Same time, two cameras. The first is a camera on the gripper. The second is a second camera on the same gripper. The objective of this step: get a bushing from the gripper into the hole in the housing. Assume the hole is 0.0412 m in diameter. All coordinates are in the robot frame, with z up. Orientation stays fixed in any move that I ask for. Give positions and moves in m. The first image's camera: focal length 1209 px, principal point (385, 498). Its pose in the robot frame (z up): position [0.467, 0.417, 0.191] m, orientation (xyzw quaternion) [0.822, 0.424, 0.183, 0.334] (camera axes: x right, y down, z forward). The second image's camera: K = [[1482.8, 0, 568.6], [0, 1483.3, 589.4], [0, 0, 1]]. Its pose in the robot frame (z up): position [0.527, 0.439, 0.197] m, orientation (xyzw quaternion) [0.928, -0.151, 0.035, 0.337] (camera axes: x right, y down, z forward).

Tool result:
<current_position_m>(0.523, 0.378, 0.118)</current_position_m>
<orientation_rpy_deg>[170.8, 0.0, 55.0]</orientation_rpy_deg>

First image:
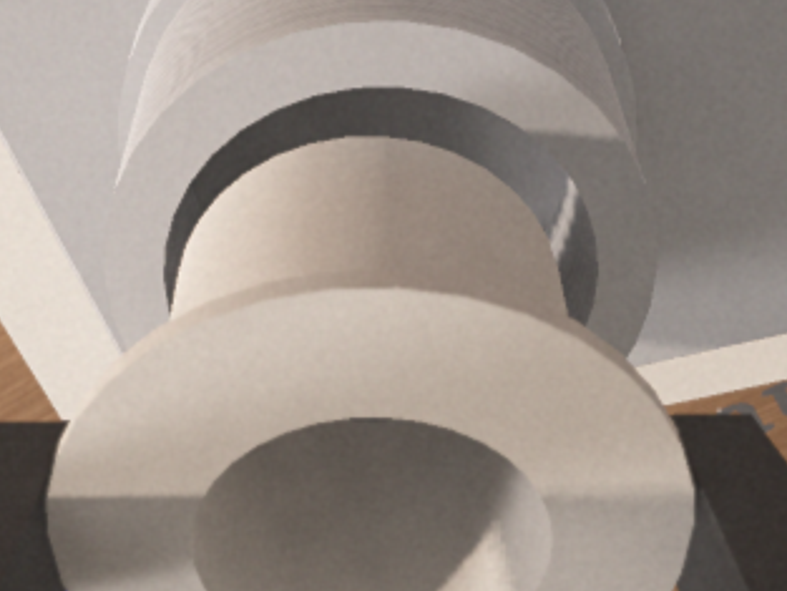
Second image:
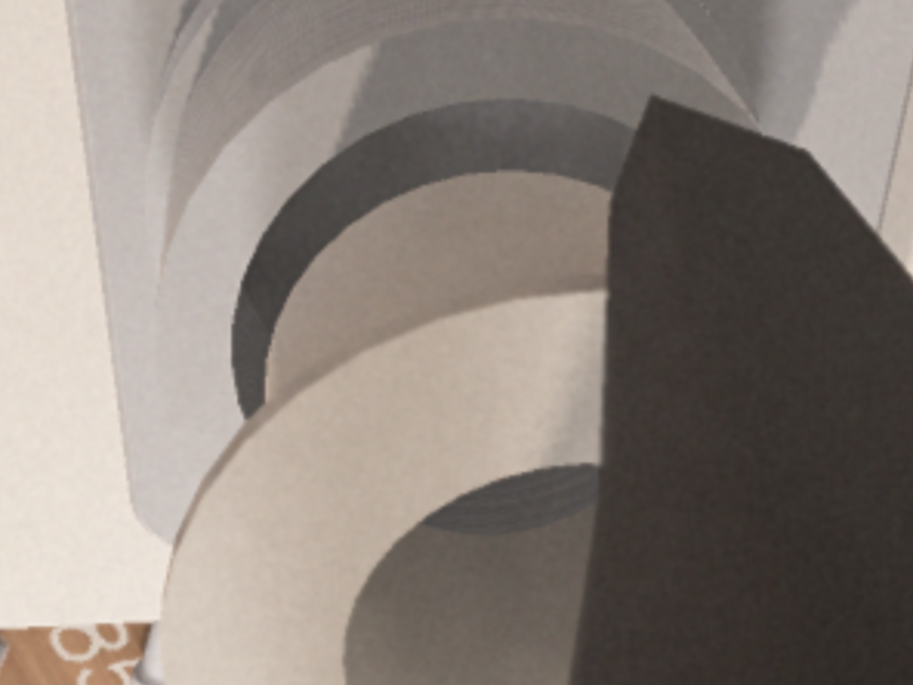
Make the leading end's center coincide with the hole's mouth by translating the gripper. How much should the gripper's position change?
(0.001, 0.001, -0.003)
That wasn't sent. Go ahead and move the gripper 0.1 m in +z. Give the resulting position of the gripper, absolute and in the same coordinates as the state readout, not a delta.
(0.523, 0.378, 0.218)
